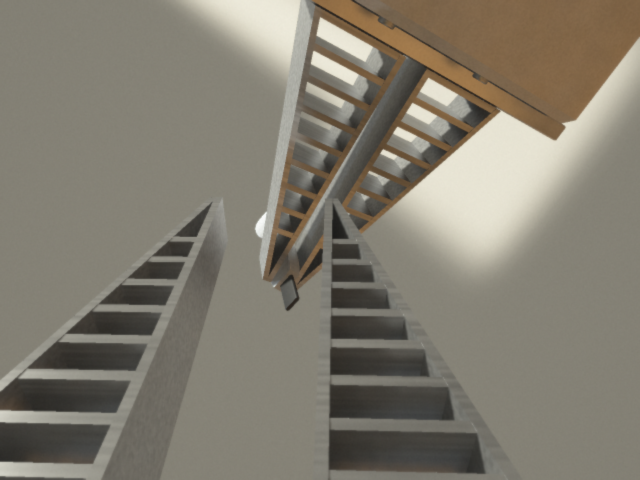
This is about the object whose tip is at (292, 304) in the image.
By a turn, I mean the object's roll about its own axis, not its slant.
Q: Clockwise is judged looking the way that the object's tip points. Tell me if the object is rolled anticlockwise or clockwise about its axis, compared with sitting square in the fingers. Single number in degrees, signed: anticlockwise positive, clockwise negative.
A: 13
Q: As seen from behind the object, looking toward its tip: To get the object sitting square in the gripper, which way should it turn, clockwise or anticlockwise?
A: Clockwise
